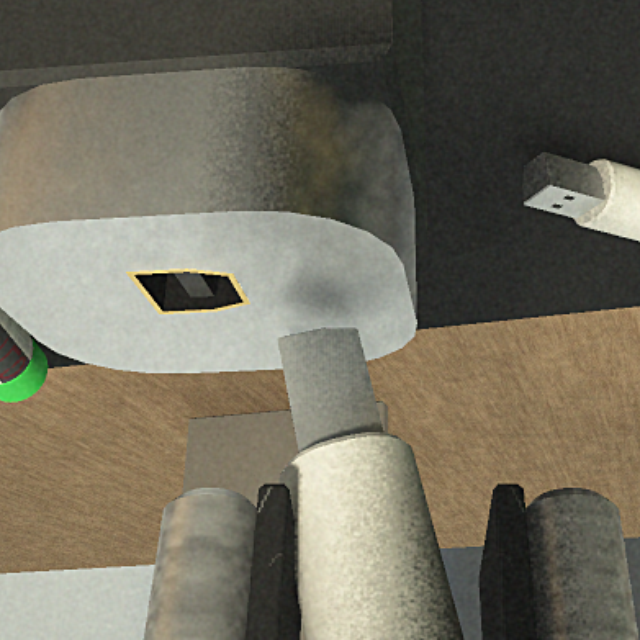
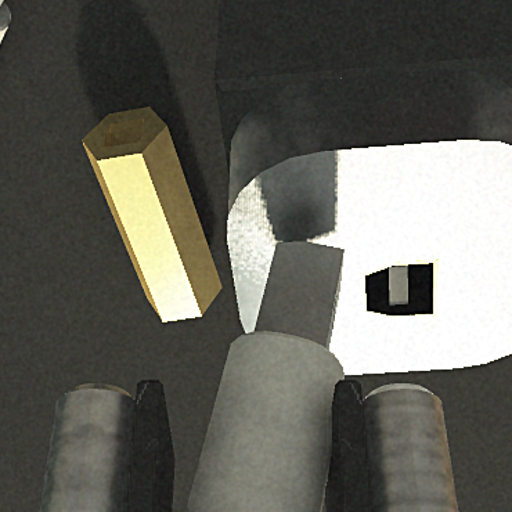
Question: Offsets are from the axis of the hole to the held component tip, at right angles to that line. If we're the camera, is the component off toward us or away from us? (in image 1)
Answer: away from us

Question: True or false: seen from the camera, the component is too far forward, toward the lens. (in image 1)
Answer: False

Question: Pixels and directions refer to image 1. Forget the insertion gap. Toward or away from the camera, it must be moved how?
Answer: Toward the camera

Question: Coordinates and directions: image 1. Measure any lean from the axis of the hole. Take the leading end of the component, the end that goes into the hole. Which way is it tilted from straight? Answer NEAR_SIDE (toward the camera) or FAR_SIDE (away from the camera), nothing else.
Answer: FAR_SIDE

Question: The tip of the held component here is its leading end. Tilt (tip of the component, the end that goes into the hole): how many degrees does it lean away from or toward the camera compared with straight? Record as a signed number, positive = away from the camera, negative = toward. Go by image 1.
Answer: 14.2°

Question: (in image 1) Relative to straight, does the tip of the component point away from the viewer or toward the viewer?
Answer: away

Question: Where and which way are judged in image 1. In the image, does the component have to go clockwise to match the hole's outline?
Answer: No.

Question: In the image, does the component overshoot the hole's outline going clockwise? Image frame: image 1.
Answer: Yes.

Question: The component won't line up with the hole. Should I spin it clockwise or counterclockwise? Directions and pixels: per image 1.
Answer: Spin it 6.2° counterclockwise.

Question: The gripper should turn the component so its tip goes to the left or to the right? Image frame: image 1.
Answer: So the tip goes to the right.

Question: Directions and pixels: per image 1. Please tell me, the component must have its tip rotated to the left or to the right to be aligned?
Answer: To the right.

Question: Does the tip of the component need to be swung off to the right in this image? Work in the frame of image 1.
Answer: Yes.

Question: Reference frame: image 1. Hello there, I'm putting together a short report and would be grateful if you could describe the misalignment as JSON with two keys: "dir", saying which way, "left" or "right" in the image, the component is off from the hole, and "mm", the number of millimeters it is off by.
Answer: {"dir": "right", "mm": 12}

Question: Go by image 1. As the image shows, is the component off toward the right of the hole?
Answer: Yes

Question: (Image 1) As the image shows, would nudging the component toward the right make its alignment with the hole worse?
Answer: Yes
